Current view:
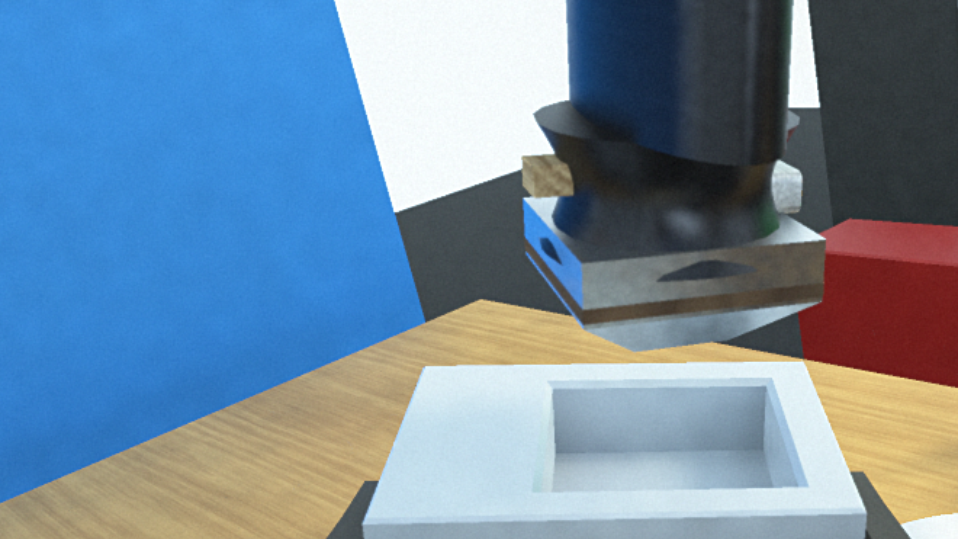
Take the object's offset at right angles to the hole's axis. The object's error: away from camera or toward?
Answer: Toward the camera.
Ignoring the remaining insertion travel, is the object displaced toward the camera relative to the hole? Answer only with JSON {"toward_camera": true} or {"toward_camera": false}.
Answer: {"toward_camera": true}
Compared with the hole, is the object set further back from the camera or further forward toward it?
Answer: Further forward
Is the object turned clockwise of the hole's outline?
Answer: No.
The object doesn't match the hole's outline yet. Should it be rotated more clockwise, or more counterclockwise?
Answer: It should be rotated more clockwise.
